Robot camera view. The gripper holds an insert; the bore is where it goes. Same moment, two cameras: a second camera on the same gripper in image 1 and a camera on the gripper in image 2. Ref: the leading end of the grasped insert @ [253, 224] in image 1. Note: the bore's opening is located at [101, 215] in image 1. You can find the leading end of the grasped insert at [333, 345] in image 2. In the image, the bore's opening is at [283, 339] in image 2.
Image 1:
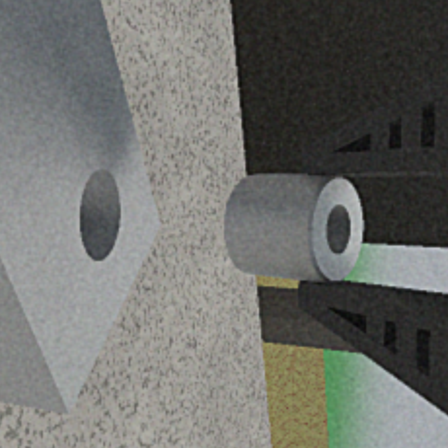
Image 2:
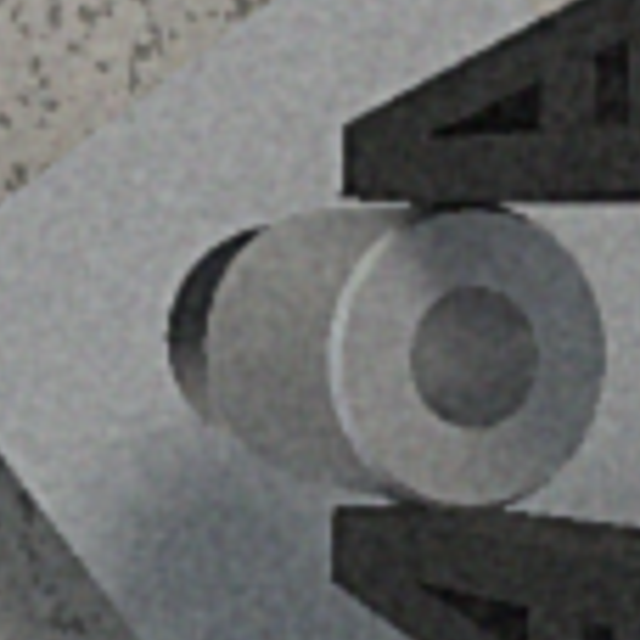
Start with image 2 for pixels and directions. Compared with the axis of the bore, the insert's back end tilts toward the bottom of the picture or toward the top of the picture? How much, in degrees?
down, 0.8°
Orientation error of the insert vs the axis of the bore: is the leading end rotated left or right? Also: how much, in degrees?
left, 19.7°
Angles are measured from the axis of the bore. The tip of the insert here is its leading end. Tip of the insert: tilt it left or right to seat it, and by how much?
Right by 19.7°
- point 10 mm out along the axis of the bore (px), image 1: [148, 217]
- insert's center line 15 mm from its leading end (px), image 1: [331, 228]
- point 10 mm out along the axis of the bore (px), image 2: [300, 343]
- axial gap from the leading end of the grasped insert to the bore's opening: 30 mm
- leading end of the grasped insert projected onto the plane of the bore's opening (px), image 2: [274, 332]
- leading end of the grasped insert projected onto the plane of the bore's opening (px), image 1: [102, 217]
